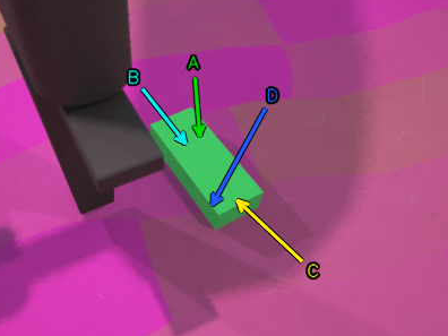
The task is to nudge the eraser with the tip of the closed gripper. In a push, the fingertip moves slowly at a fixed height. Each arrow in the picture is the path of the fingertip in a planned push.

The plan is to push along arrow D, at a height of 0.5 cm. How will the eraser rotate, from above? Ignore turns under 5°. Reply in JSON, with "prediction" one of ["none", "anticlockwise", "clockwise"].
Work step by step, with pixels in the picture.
The push goes from [264, 109] to [212, 204].
In the picture, it goes mostly down.
The center of mass is at [202, 164].
The push's line passes right of the center of mass.
Pushing down, right of the center of mass, turns it clockwise.
Answer: {"prediction": "clockwise"}
